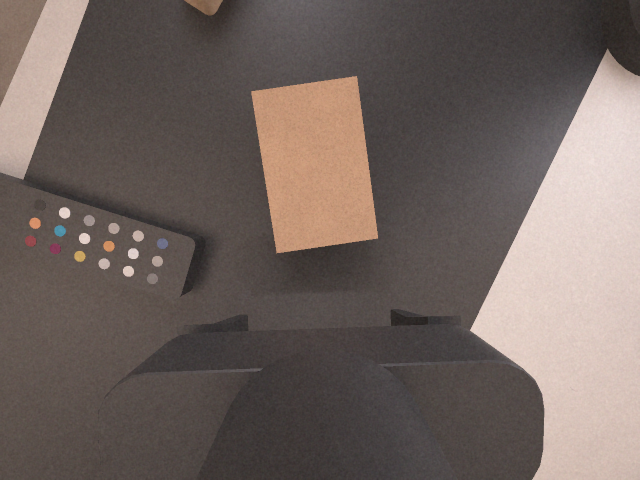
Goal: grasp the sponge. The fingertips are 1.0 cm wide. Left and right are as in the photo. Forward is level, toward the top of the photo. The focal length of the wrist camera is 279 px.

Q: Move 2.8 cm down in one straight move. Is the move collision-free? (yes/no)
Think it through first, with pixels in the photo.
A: Path of the gripper's tip: [319, 320] to [319, 304]
Height above the table: 5.4 cm to 2.6 cm
Nothing is in the way.
Answer: yes

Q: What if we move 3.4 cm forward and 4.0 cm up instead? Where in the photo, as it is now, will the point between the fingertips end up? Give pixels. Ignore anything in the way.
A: [320, 269]

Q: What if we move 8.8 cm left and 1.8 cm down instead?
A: [169, 310]
